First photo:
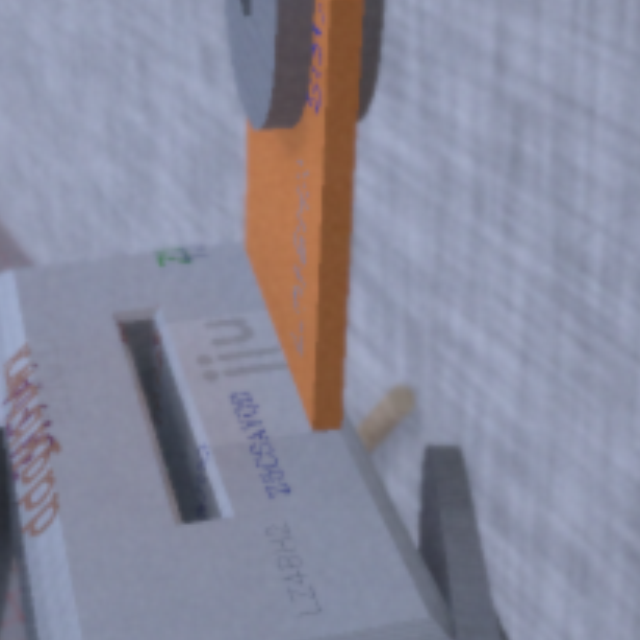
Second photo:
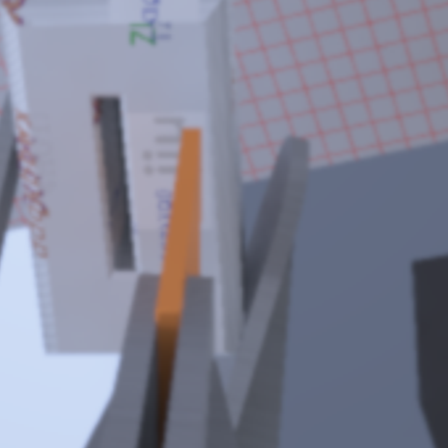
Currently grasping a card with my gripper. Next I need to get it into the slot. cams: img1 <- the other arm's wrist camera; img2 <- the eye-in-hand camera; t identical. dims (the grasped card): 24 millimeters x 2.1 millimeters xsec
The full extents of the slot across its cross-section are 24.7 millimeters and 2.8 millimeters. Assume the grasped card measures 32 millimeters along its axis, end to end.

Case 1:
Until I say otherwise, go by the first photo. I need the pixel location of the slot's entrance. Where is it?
(166, 403)
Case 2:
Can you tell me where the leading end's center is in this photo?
(288, 331)
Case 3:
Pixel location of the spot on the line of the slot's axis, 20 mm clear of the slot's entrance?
(164, 173)
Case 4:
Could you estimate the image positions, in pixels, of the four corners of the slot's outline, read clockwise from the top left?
(121, 315), (153, 311), (222, 510), (183, 517)
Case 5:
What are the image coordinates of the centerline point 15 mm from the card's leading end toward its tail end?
(293, 157)
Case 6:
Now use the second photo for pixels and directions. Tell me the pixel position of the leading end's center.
(191, 217)
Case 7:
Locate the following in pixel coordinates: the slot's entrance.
(116, 189)
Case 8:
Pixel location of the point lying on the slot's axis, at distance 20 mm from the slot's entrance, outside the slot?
(92, 293)
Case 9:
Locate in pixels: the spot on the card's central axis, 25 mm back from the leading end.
(174, 366)
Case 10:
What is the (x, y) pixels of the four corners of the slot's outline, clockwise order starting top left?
(95, 98), (119, 98), (135, 274), (113, 274)
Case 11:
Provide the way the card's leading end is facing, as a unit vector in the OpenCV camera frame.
[0.10, -0.37, 0.92]
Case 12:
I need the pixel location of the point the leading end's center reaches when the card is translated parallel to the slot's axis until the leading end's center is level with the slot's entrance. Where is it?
(194, 192)
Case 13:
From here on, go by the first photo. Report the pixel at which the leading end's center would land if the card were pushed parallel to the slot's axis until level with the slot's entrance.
(286, 389)
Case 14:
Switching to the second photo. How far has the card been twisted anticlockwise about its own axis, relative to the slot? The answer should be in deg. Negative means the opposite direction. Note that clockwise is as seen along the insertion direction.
-4
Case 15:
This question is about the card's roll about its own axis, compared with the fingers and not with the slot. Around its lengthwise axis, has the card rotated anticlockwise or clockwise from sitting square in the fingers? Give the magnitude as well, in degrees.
0°
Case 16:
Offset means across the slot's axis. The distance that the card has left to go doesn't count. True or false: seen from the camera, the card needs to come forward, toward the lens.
False
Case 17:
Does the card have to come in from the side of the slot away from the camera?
No
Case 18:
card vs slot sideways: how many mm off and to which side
9.4 mm, right
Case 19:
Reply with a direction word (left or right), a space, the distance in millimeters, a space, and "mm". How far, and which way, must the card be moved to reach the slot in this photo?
left 9.4 mm
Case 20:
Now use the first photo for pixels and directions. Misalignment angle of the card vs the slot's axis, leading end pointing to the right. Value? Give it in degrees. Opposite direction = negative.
0
